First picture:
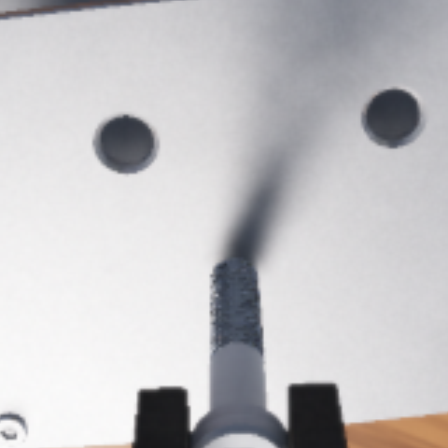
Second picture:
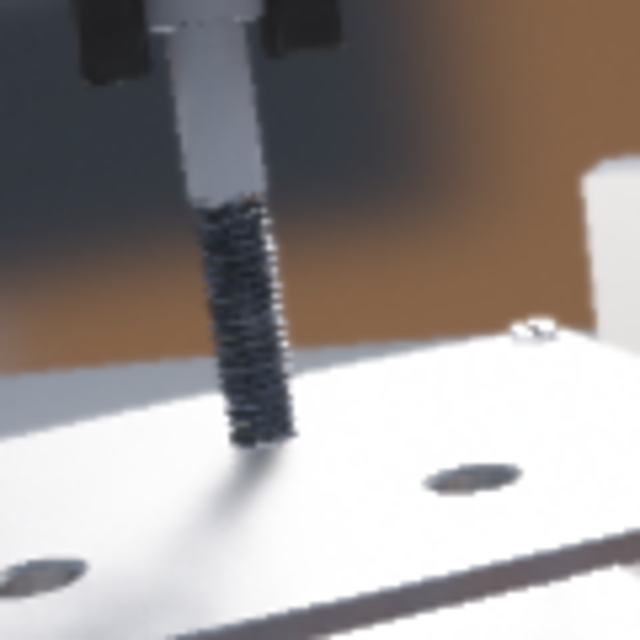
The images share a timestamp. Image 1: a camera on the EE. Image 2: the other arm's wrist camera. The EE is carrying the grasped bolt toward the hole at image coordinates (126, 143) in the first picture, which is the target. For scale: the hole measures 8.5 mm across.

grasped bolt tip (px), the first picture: (234, 278)
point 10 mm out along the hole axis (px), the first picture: (120, 169)
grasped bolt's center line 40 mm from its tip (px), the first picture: (238, 426)
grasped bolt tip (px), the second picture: (264, 440)
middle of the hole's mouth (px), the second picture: (472, 478)
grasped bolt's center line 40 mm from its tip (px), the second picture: (208, 58)
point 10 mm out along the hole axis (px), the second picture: (460, 373)
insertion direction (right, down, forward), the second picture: [0.11, 0.93, 0.36]
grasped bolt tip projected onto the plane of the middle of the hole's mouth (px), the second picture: (266, 451)
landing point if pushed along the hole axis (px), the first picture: (234, 275)

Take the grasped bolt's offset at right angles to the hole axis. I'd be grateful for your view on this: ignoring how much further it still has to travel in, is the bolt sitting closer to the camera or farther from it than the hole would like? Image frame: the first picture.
farther

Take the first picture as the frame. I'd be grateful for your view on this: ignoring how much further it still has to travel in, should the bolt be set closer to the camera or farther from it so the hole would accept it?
closer

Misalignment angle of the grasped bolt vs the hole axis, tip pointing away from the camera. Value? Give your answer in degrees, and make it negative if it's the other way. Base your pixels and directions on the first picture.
0

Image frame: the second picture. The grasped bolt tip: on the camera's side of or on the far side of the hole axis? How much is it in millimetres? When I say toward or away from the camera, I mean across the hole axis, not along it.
far side, 20.0 mm

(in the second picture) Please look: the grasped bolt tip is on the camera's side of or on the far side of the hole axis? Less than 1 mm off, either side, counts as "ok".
far side
